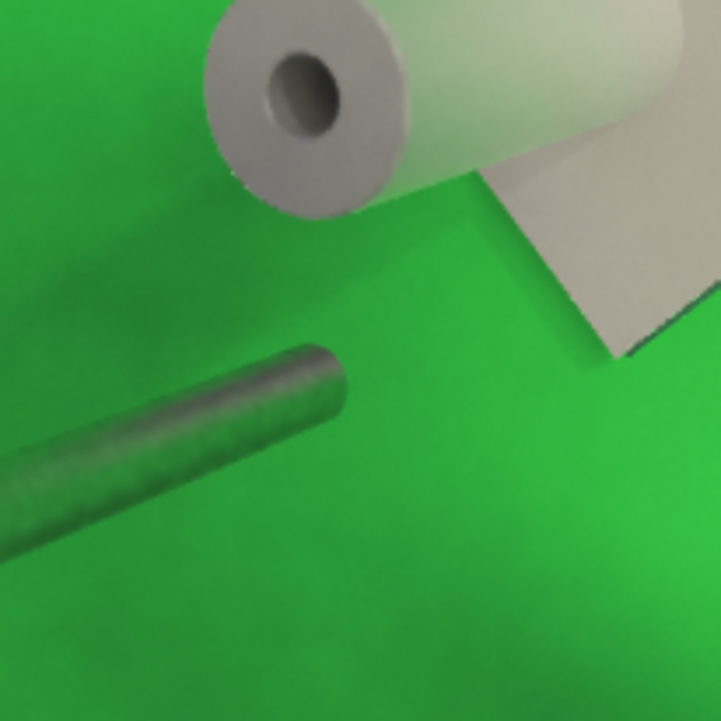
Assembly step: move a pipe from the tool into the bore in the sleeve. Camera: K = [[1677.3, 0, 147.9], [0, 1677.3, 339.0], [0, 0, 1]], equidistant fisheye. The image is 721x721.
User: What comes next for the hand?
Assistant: Swing the pipe's tail end 2° toward the bottom of the picture, pivoting on its tip. Shift the pipe 22 mm toward the top of the picture and 8 mm toward the viewer. Then slide it straight in.
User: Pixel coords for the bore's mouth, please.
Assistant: x=300, y=97
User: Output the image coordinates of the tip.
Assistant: x=314, y=382
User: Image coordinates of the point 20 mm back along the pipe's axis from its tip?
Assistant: x=161, y=445
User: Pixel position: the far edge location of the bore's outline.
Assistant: x=268, y=111
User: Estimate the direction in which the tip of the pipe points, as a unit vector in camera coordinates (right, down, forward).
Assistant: [0.64, -0.21, 0.74]
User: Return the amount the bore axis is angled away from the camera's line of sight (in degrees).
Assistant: 35°
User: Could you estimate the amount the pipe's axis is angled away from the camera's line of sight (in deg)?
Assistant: 38°
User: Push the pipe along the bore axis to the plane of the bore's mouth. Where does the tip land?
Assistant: x=321, y=379
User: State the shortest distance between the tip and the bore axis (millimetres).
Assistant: 24 mm
